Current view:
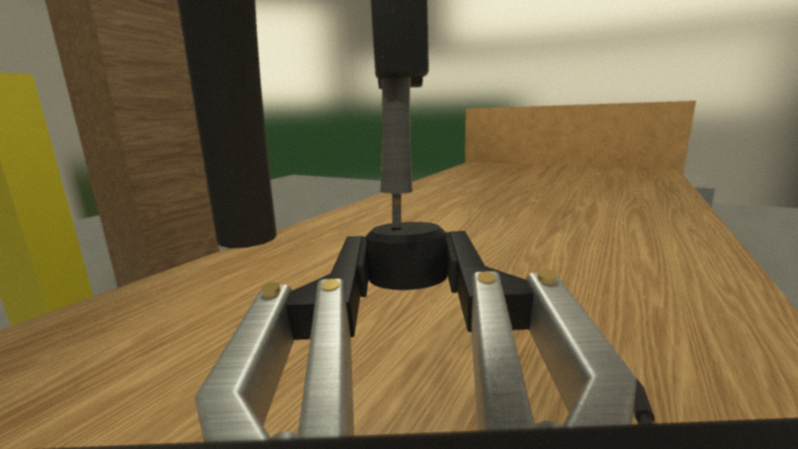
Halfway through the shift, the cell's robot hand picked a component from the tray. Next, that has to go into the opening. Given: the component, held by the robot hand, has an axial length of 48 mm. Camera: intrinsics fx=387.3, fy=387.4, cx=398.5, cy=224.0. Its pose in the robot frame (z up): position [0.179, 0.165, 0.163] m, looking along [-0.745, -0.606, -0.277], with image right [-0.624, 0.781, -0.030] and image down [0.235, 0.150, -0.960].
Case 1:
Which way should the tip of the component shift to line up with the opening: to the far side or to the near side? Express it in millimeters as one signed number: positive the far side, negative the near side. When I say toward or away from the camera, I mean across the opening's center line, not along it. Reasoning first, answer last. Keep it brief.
Leading end at [396, 226], opening at [396, 228]
Gap along the axis ≈ 5.5 mm
Pushed straight in, it lands at [397, 247]
Its miss has a component of 18.6 px to the near side
Scale that way ≈ 0.75 px/mm
Offset = 18.6 / 0.75 = 24.8 mm
=> 24.8
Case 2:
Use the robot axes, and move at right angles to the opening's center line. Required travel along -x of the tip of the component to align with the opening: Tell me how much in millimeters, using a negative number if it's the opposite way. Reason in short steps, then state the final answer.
Move right ≈ -0.1 mm, along [-0.64, 0.77, 0.02]
Move to the far side ≈ 24.6 mm, along [-0.77, -0.64, -0.10]
x: -0.1 × -0.64 + 24.6 × -0.77 = -18.9 mm
=> 18.9
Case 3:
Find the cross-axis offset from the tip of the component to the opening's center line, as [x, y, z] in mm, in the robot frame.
[-18.8, -15.8, -2.4]
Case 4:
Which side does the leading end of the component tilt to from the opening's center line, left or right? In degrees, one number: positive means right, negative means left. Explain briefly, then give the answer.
Leading end at [396, 226]
30 mm back along its center line: [396, 100]
If it were straight, that would be at [389, 100]
The difference has a component of 6.2 px right
At about 4.26 px/mm, that's 6.2 / 4.26 = 1.5 mm
Its rear end leans asin(1.5 / 30) = 3° that way, so its leading end points left
=> -3
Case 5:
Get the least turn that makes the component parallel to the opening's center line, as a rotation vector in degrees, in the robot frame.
[2, 2, 0]
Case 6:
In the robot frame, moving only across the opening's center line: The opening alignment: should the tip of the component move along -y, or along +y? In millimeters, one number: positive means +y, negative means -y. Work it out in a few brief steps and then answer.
Move right ≈ -0.1 mm, along [-0.64, 0.77, 0.02]
Move to the far side ≈ 24.6 mm, along [-0.77, -0.64, -0.10]
y: -0.1 × 0.77 + 24.6 × -0.64 = -15.8 mm
=> -15.8
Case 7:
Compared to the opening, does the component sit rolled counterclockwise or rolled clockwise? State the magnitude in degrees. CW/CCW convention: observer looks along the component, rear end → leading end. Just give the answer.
counterclockwise, 1°
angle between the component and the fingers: 3°
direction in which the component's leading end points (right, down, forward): [0.00, 0.98, 0.17]
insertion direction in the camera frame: [0.05, 0.98, 0.18]
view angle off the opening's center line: 79°
